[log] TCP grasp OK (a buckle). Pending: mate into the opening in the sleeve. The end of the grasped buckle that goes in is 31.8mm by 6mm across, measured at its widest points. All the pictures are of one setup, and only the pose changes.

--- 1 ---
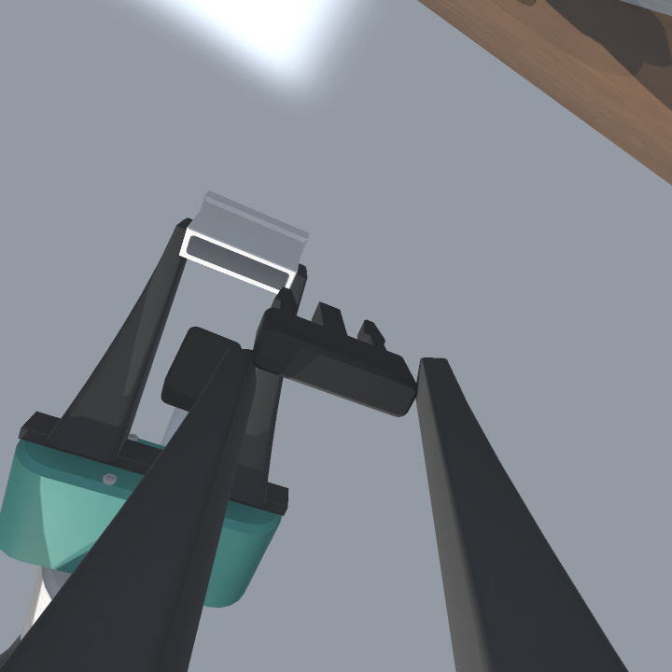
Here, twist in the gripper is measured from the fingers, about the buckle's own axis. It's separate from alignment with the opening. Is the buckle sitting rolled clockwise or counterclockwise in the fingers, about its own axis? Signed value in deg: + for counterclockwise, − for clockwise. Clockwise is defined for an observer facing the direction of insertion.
-21
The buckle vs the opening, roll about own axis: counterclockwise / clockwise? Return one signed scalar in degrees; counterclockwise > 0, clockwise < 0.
0
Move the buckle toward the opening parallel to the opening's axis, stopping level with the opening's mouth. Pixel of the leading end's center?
(326, 282)
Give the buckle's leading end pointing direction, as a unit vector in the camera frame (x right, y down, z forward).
[-0.08, -0.36, 0.93]

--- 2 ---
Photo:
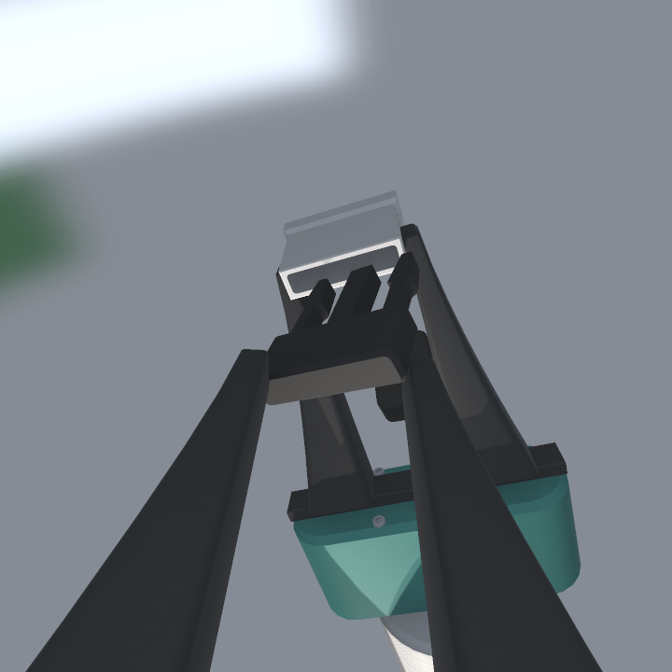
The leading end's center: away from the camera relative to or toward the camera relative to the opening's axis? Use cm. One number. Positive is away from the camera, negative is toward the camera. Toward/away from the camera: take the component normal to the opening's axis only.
-0.20
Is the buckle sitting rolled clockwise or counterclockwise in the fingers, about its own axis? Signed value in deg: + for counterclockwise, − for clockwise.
+30
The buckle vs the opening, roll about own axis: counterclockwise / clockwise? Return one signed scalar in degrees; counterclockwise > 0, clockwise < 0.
+10
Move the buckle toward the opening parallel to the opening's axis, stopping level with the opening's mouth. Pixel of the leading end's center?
(366, 263)
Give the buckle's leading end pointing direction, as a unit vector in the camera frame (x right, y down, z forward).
[0.27, -0.63, 0.73]

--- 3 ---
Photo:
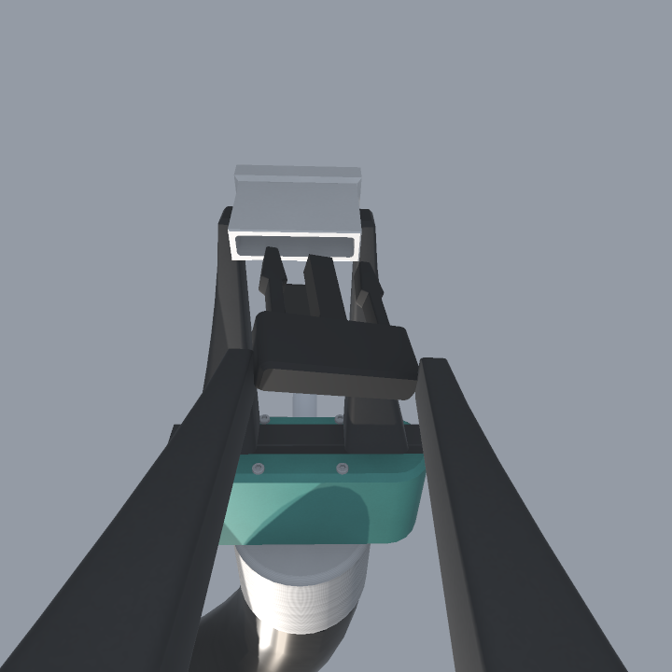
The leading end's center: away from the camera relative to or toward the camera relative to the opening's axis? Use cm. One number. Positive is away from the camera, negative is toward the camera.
+0.01
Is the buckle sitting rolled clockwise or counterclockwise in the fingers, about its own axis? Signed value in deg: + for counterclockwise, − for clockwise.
-15
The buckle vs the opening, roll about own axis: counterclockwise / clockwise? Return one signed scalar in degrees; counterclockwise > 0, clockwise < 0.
-15
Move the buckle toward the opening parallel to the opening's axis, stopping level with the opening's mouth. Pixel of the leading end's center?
(317, 248)
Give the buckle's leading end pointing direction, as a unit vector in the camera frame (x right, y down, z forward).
[-0.15, -0.71, 0.69]
